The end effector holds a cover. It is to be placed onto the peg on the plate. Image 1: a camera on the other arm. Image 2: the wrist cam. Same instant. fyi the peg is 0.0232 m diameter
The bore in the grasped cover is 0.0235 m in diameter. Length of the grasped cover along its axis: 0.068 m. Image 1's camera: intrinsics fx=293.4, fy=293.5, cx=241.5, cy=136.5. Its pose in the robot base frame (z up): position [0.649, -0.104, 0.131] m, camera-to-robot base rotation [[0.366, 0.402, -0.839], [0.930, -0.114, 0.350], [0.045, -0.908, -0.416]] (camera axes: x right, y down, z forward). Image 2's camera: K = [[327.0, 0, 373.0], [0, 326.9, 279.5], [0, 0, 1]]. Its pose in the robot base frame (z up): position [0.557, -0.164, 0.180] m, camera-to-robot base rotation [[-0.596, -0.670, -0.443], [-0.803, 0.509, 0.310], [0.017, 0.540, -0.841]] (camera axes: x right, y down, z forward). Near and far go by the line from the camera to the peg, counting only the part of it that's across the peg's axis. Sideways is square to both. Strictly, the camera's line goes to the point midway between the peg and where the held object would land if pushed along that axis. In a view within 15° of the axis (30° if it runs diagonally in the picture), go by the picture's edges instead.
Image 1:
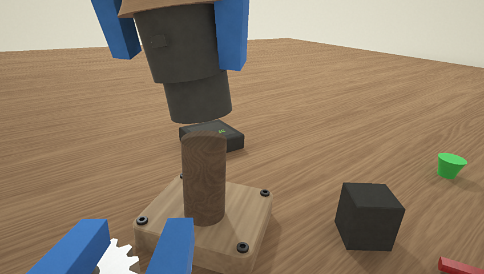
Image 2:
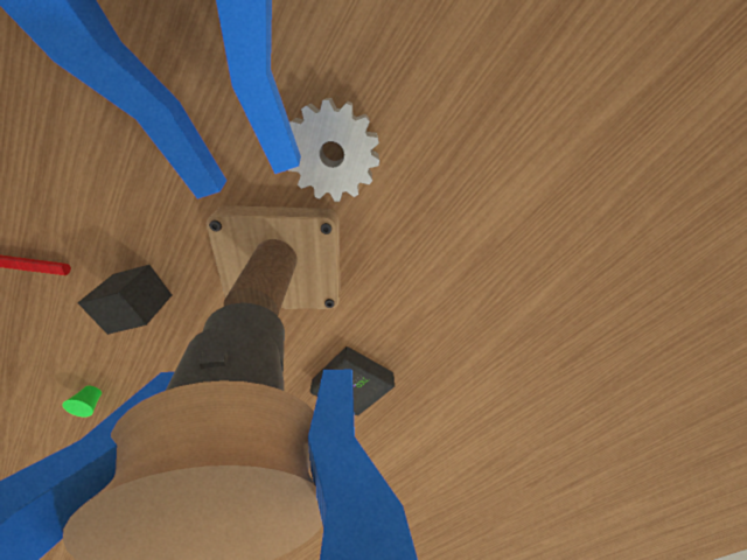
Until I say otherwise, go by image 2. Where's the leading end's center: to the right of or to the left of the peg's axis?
Right
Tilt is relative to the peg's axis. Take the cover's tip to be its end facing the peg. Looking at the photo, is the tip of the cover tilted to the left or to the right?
To the left.
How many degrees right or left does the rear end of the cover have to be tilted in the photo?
10° left.
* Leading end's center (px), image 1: (201, 113)
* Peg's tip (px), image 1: (203, 139)
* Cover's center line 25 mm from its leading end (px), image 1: (192, 62)
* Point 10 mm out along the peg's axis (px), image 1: (203, 121)
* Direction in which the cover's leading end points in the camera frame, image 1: [0.13, 0.93, 0.35]
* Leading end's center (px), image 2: (245, 332)
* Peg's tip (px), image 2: (251, 310)
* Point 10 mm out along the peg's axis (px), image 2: (243, 325)
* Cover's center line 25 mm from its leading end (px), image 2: (236, 382)
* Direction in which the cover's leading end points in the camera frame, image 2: [-0.20, -0.54, 0.82]
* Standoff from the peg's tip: 13 mm
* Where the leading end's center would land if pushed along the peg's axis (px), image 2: (255, 312)
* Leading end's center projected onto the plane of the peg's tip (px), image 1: (202, 137)
